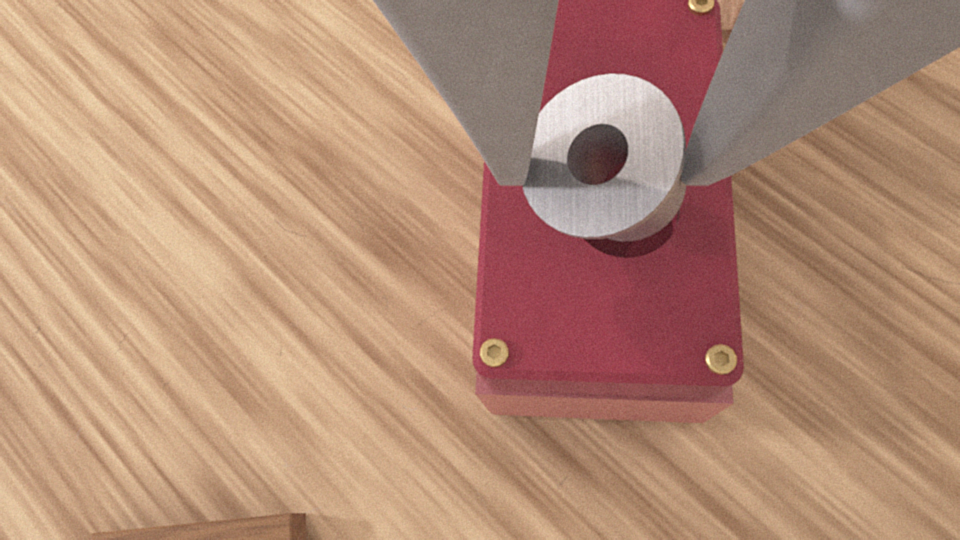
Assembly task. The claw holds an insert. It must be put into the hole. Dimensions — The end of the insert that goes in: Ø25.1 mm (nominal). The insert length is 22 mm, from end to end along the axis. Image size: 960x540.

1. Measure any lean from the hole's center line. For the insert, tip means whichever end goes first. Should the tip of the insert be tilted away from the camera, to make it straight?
No
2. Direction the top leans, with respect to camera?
Toward the camera.
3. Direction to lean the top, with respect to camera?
Away from the camera.
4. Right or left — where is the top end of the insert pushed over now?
It is pushed over to the left.
